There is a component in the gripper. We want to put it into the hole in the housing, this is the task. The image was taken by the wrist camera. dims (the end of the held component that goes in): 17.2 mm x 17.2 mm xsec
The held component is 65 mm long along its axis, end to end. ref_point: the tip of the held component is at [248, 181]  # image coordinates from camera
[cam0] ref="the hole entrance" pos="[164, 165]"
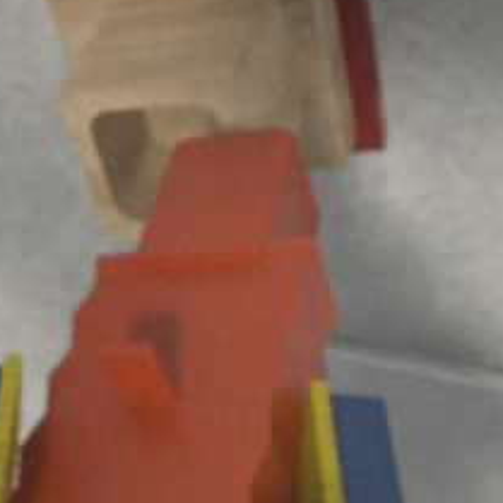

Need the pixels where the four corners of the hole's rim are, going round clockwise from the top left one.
[83, 113], [213, 100], [242, 215], [121, 223]
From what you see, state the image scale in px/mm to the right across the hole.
6.9
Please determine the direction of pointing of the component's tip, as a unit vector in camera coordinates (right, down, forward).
[0.24, -0.75, 0.62]
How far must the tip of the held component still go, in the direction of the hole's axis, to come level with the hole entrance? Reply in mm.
9.3 mm
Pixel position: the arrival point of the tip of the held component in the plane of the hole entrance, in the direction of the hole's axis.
[261, 142]
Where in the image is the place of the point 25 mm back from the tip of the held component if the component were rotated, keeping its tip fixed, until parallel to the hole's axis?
[206, 303]
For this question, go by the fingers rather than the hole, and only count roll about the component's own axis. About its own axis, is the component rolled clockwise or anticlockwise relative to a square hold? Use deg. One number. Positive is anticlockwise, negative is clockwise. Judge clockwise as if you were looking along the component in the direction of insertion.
25
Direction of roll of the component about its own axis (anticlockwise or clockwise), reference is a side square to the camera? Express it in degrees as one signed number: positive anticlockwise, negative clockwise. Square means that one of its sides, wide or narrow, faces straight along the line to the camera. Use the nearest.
28
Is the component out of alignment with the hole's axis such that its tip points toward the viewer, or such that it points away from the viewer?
Toward
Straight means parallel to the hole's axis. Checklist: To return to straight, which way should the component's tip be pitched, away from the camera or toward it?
The tip should be pitched 4° away from the camera.
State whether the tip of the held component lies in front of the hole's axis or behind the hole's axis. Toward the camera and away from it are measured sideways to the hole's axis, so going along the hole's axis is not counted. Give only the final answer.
In front
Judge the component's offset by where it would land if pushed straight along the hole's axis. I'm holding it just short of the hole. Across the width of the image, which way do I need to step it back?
To the left.
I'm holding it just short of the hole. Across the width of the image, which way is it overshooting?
To the right.
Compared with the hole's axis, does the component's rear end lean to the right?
Yes
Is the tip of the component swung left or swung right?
It's swung left.
